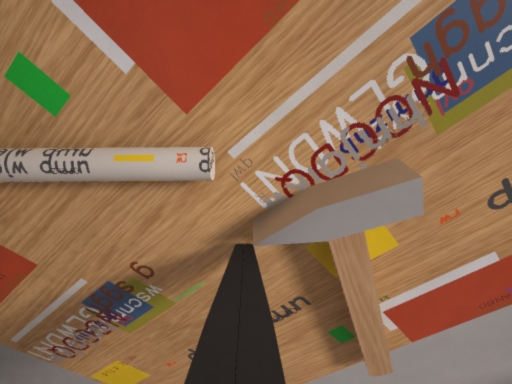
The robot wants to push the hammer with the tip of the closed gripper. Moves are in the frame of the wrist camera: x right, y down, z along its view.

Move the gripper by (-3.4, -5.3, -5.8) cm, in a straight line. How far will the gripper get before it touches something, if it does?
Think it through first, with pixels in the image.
Path of the gripper's tip: (244, 248) to (144, 143)
Height above the table: 0.5 cm to 2.9 cm
Nothing is in the way.
Answer: All the way
